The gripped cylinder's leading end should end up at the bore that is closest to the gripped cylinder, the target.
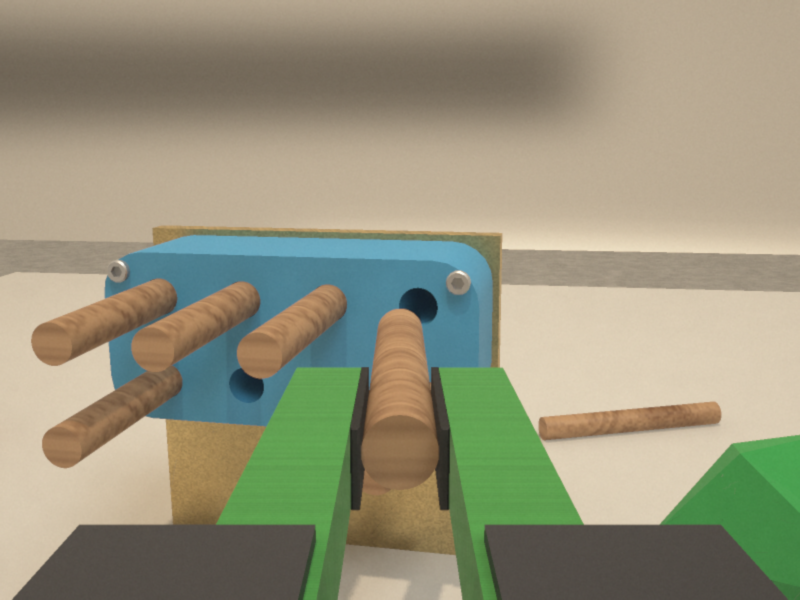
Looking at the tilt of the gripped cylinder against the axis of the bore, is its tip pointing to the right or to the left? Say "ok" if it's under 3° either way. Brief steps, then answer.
Tip at (399, 330)
50 mm back along its center line: (399, 385)
If it were straight, that would be at (340, 401)
The difference has a component of 58.0 px to the right
At about 5.65 px/mm, that's 58.0 / 5.65 = 10.3 mm
Its tail end leans asin(10.3 / 50) = 12° that way, so its tip points to the left
Answer: Left
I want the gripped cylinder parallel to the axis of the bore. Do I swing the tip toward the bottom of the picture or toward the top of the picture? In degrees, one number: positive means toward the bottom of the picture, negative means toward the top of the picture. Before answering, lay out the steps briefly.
Tip at (399, 330)
50 mm back along its center line: (399, 385)
If it were straight, that would be at (340, 401)
The difference has a component of 17.8 px toward the top of the picture
At about 5.52 px/mm, that's 17.8 / 5.52 = 3.2 mm
Its tail end leans asin(3.2 / 50) = 4° that way, so its tip points toward the bottom of the picture
Answer: -4
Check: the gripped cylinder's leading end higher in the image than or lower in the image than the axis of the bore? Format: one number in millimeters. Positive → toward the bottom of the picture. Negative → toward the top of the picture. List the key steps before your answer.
Tip at (399, 330), bore at (418, 307)
Gap along the axis ≈ 32.2 mm
Pushed straight in, it lands at (424, 300)
Its miss has a component of 6.5 px toward the top of the picture
Scale that way ≈ 3.67 px/mm
Offset = 6.5 / 3.67 = 1.8 mm
Answer: -1.8
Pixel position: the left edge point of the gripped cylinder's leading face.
(377, 330)
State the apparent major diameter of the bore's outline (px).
40 px
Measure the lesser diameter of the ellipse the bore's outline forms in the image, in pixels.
38 px
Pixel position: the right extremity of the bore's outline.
(437, 308)
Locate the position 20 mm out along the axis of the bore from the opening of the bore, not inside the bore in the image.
(403, 325)
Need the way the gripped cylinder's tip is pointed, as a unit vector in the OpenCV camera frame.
[0.00, -0.15, 0.99]
